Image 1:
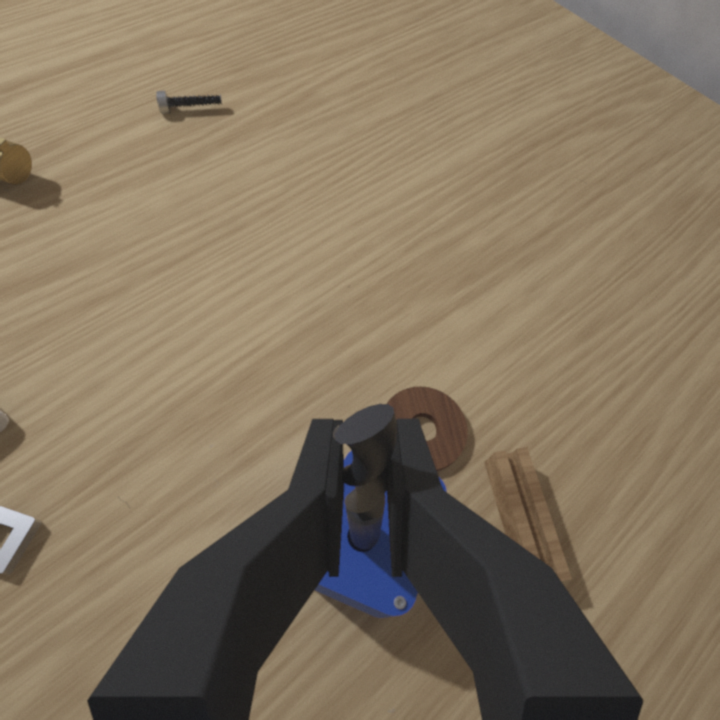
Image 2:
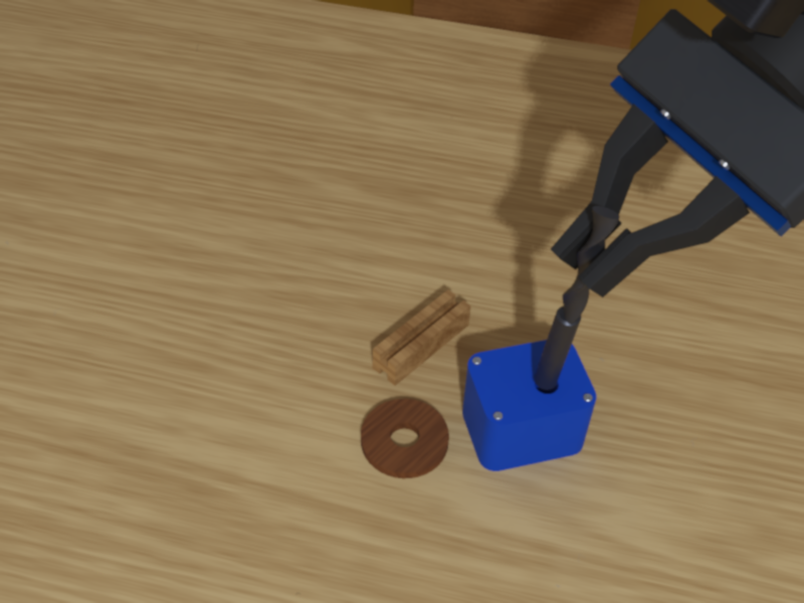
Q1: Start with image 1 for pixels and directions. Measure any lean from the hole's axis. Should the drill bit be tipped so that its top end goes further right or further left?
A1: right
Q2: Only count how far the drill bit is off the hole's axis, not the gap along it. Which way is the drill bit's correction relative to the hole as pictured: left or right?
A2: Left
